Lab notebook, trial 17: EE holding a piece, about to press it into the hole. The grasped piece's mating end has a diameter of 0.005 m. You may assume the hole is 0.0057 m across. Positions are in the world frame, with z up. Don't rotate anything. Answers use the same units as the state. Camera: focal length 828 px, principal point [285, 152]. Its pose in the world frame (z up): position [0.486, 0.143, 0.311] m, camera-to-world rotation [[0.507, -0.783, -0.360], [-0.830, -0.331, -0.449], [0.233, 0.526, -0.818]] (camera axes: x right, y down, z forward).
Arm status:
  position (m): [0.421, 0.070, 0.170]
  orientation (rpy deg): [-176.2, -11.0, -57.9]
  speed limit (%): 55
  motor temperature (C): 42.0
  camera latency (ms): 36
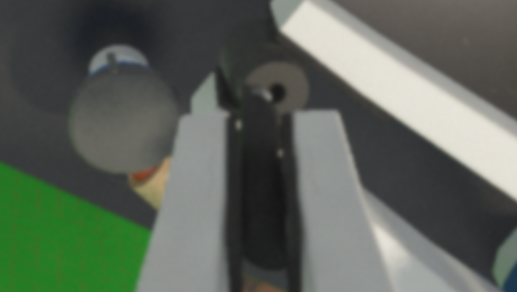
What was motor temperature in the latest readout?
42.0 C
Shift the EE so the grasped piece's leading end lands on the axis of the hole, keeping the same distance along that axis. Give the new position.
[0.423, 0.067, 0.170]
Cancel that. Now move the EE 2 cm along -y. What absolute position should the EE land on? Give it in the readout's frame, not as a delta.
[0.421, 0.050, 0.170]
